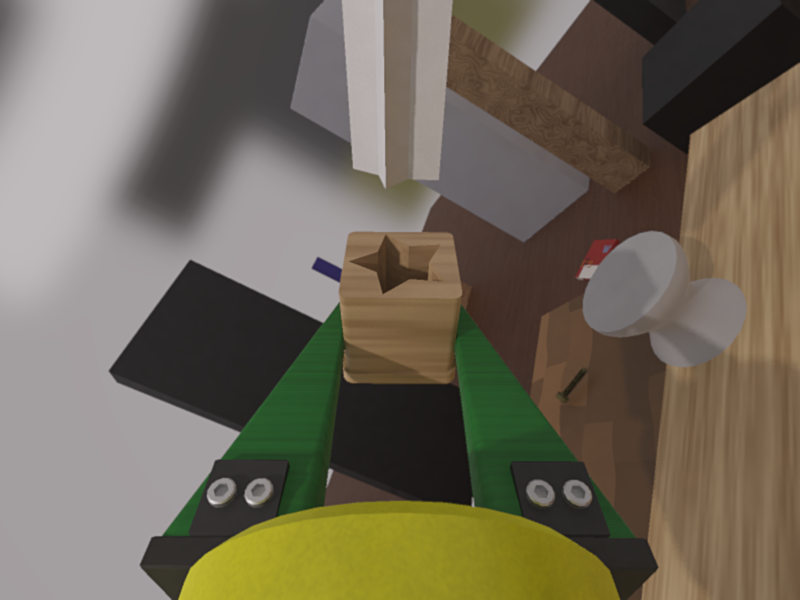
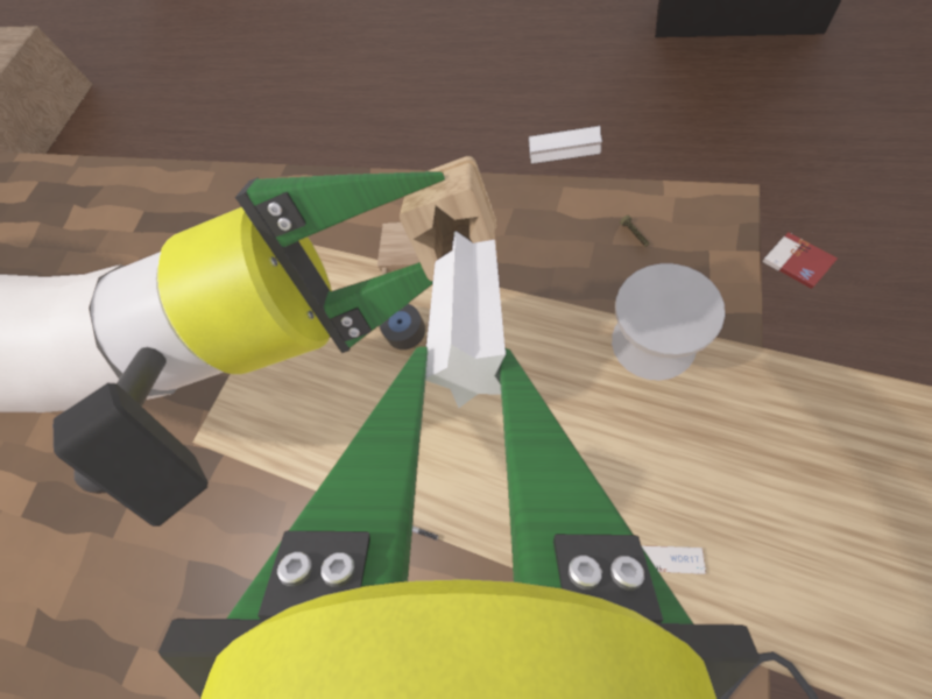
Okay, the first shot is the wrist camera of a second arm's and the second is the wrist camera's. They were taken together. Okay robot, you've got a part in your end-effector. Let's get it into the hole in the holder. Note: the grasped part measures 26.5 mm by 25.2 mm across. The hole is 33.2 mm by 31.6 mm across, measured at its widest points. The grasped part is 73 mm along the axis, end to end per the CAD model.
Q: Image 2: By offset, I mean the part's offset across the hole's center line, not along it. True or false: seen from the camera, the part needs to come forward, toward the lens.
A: False
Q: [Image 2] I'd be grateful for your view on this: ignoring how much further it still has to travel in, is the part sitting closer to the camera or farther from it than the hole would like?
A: closer
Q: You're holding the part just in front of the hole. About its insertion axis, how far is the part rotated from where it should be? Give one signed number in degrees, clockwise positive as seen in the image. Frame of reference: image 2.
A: -2°
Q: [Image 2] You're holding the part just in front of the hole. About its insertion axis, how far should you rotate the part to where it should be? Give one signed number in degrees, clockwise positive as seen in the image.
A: +2°
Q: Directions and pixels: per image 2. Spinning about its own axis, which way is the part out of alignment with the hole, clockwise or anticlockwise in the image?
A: It's out anticlockwise.
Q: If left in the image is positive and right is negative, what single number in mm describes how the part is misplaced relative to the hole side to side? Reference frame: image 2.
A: -8.7 mm
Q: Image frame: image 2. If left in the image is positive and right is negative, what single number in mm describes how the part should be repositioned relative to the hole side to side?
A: +8.7 mm
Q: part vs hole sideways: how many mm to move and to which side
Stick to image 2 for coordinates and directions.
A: 8.7 mm, left
